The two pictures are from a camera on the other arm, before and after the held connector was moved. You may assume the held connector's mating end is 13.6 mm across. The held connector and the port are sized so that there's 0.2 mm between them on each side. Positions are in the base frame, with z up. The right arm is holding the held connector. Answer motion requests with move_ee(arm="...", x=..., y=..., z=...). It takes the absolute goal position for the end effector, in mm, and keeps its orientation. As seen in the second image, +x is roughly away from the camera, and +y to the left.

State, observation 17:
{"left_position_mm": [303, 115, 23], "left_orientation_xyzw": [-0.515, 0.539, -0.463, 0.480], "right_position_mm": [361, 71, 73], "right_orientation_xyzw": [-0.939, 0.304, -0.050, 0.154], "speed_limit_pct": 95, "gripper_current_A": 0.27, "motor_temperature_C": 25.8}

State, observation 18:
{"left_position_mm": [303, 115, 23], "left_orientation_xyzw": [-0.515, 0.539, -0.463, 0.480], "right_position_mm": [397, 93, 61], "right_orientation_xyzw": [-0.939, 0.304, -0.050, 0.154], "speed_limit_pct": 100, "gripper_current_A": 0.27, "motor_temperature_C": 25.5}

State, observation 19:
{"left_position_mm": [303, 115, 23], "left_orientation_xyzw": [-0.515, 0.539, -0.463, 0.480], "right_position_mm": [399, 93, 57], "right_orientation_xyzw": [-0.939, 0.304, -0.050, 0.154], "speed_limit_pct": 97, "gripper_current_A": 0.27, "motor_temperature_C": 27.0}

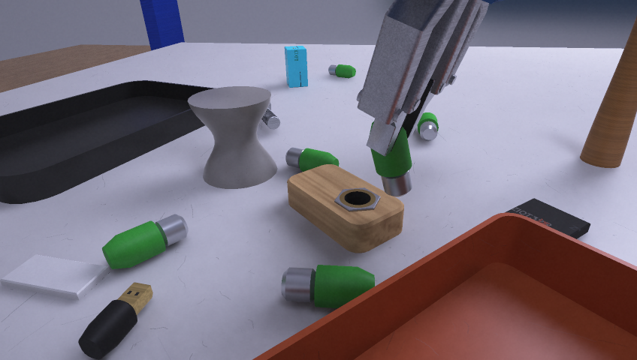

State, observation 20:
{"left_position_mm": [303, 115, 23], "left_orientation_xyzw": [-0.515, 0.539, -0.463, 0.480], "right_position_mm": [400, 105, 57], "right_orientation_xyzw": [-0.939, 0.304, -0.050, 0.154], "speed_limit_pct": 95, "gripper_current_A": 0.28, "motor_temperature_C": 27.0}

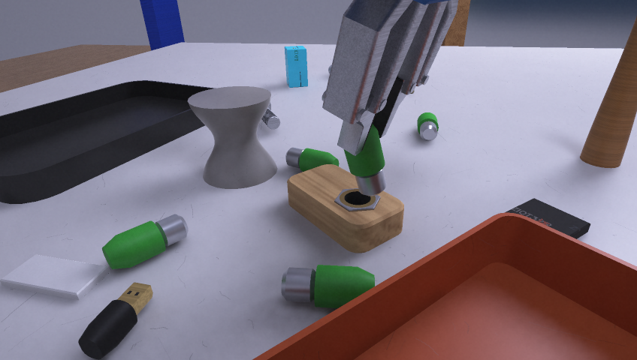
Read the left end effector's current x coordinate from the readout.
303

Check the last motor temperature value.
27.0 C

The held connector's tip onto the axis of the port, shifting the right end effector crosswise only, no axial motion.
move_ee(arm="right", x=412, y=111, z=57)

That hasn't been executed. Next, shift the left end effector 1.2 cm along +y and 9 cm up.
move_ee(arm="left", x=303, y=127, z=113)
